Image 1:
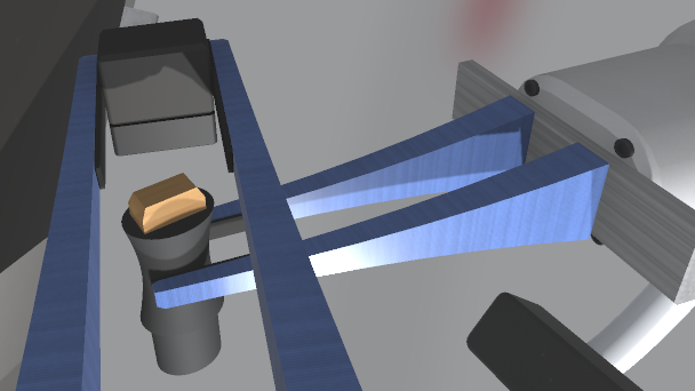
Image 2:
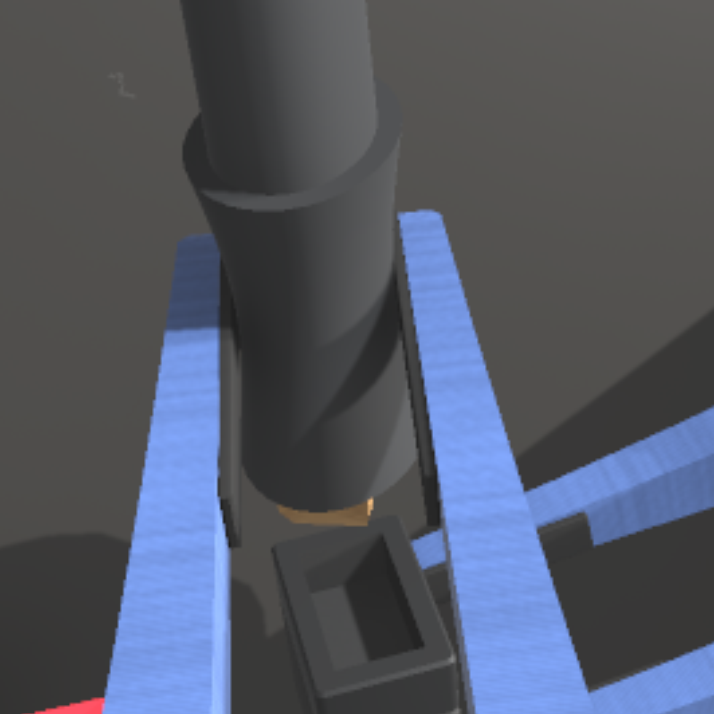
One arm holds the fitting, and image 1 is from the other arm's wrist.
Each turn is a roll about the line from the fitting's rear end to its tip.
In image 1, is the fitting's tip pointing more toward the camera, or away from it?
toward
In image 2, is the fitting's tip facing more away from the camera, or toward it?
away
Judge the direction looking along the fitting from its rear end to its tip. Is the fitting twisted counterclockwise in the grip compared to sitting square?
no
